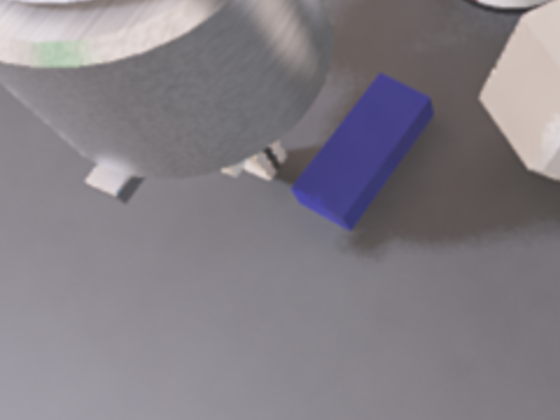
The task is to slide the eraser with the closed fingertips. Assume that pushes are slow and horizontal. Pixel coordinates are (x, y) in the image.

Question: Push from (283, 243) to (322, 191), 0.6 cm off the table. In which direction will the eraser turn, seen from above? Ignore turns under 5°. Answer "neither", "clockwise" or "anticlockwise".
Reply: neither
